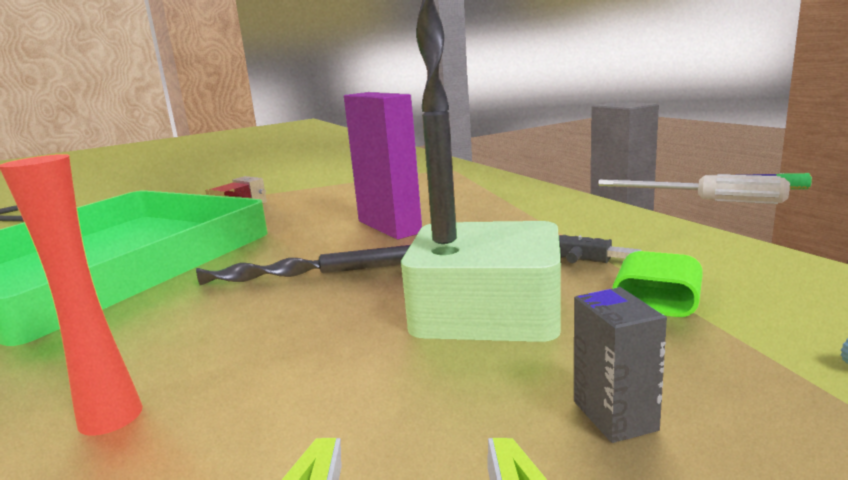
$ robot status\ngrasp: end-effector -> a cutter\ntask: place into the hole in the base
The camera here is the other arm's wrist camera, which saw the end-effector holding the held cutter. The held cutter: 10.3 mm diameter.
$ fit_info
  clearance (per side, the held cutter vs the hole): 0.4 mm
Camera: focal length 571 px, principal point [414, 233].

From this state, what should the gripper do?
It's lined up and straight, so guide it straight in.
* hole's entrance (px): [445, 250]
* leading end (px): [444, 240]
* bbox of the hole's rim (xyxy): [431, 245, 459, 255]
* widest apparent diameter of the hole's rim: 27 px
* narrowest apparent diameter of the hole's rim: 9 px
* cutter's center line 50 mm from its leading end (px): [435, 116]
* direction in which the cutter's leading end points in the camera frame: [0.08, 0.95, 0.31]
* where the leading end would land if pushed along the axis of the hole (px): [445, 250]
